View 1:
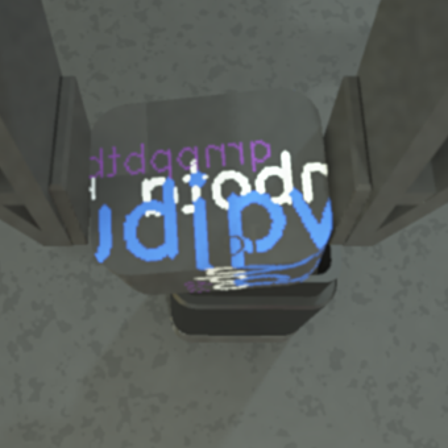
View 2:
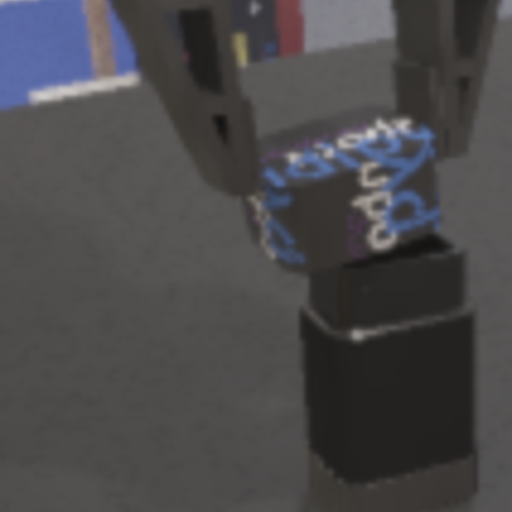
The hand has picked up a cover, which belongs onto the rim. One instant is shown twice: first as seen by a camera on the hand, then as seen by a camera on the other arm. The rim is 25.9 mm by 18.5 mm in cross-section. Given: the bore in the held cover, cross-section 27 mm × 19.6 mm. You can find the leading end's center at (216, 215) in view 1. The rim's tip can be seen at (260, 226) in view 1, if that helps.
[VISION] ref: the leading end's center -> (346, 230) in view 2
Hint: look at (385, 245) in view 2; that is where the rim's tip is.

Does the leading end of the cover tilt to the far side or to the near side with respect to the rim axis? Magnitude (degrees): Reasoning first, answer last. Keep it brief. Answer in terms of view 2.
If it were straight, the cover would be seen about 70° from end-on
It's seen about 64° from end-on
Its back end leans 70 - 64 = 6° to the near side, so its leading end points to the far side
Final answer: 6° to the far side
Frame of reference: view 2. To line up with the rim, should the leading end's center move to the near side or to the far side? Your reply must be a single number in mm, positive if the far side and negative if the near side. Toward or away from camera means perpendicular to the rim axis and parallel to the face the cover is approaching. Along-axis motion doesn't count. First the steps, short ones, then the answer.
View 2: leading end at (346, 230), rim at (385, 245)
View 1: leading end at (216, 215), rim at (260, 226)
Let g be the gap along the axis, d the offset away from view 2's camera, and s the offset to the right in view 2
s ≈ -7.0 mm
In view 2 it looks 2.9 mm out along the axis: 0.93 g + 0.36 d + 0.01 s = 2.9
In view 1 it looks -0.9 mm out along the axis: 0.34 g + 0.94 d - 0.03 s = -0.9
Solving: g = 4.2 mm, d = -2.7 mm
Final answer: +2.7
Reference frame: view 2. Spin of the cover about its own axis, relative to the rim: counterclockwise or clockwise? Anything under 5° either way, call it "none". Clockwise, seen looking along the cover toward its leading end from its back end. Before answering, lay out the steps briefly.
Across its leading end, its midline runs from (268, 256) to (420, 204)
Matched to the rim, that would run from (266, 255) to (422, 206)
So it's rolled about 3° counterclockwise
Final answer: none
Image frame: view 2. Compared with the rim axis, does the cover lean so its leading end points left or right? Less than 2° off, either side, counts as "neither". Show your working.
Leading end at (346, 230)
10 mm back along its center line: (337, 179)
If it were straight, that would be at (343, 176)
The difference has a component of 5.9 px left
At about 5.69 px/mm, that's 5.9 / 5.69 = 1.0 mm
Its back end leans asin(1.0 / 10) = 6° that way, so its leading end points right
Final answer: right
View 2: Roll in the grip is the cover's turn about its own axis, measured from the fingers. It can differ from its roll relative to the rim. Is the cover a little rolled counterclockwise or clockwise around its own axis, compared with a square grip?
counterclockwise
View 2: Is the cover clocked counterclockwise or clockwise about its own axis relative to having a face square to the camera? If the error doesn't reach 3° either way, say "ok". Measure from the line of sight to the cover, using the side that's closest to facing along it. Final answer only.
counterclockwise
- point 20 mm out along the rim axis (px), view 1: (279, 177)
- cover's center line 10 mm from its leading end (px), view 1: (210, 195)
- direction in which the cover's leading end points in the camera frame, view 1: [0.11, 0.21, 0.97]
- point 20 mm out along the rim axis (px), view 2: (381, 139)
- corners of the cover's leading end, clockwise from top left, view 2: (240, 233), (389, 183), (453, 226), (297, 282)
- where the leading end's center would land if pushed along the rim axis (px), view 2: (347, 251)
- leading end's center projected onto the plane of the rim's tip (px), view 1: (214, 224)
